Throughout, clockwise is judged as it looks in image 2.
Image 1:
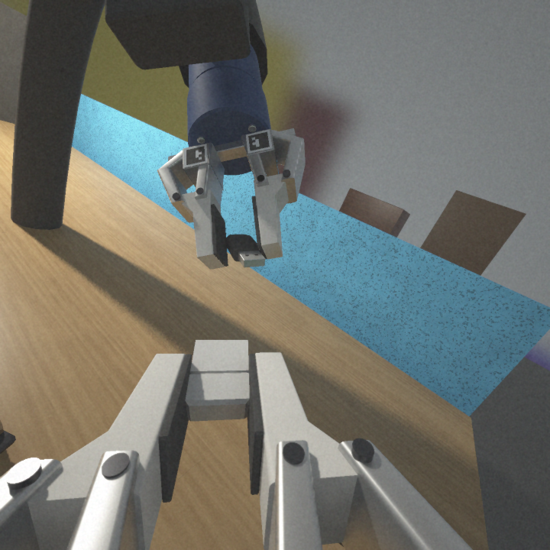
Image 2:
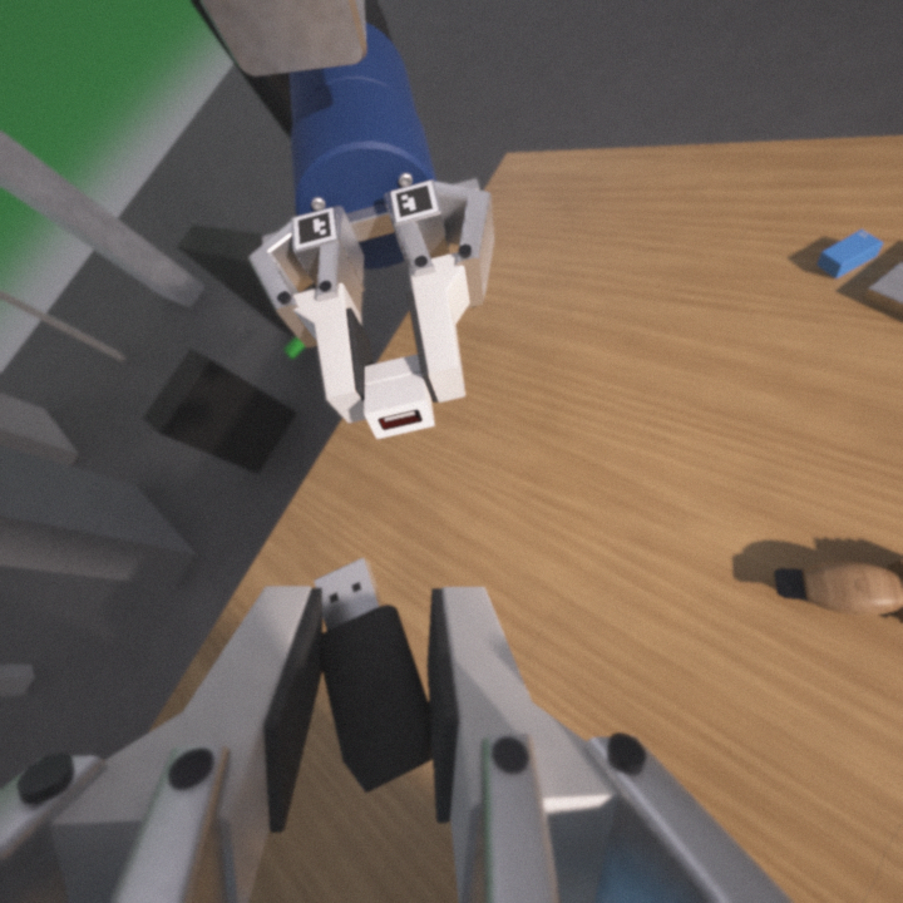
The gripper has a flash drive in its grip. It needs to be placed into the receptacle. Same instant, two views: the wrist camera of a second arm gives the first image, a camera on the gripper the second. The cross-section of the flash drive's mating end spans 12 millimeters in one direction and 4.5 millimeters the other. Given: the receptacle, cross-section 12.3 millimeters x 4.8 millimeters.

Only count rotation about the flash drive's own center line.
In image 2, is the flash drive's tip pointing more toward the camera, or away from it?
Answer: Away
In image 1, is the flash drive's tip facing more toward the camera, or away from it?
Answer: Toward
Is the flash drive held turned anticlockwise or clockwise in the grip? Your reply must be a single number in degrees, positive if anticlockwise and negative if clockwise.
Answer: 17
